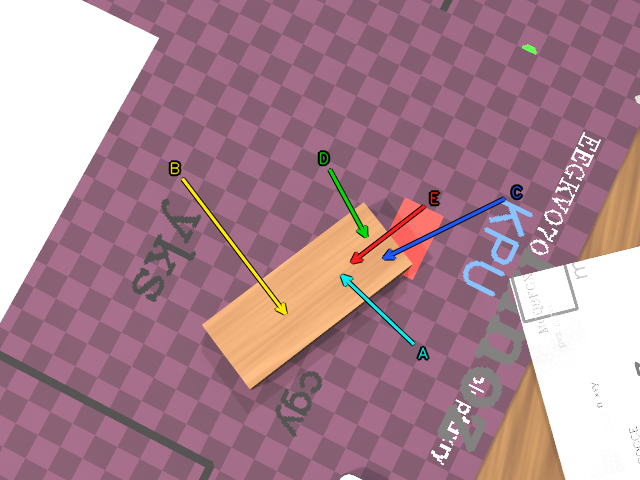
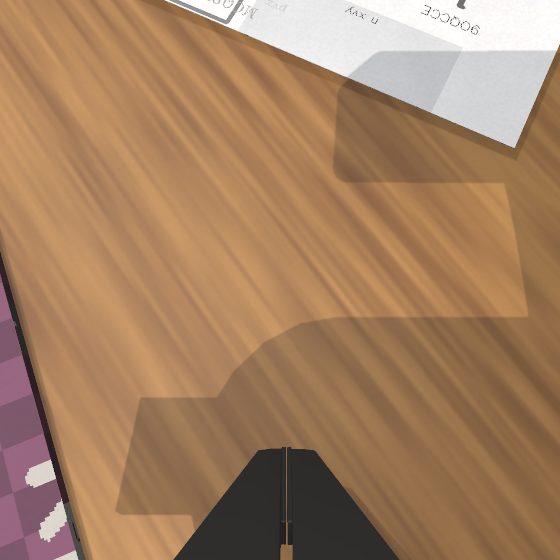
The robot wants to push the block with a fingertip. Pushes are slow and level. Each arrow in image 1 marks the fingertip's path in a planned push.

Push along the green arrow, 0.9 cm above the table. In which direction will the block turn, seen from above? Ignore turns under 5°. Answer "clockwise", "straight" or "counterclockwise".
clockwise

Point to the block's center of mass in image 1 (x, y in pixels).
(307, 296)
